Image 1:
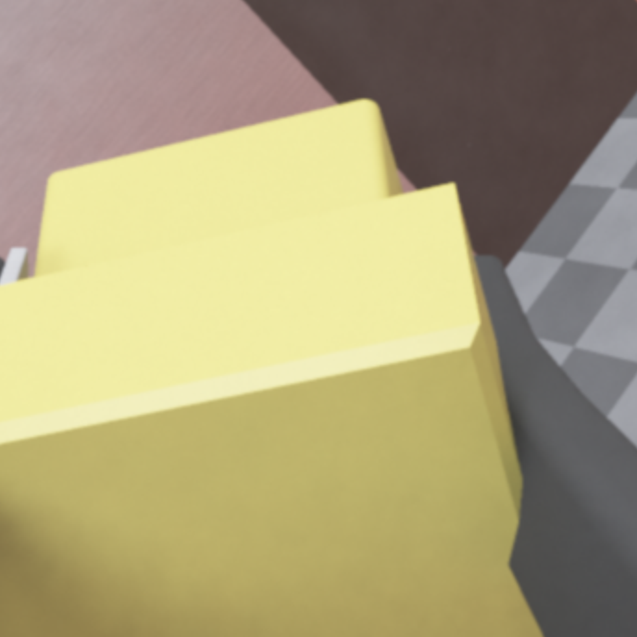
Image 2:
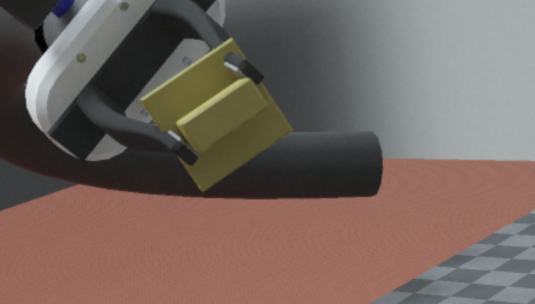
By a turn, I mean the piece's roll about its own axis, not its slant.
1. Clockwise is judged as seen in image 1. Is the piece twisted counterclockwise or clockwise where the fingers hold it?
Counterclockwise
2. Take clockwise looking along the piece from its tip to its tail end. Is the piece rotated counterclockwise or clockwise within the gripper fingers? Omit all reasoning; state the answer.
Clockwise
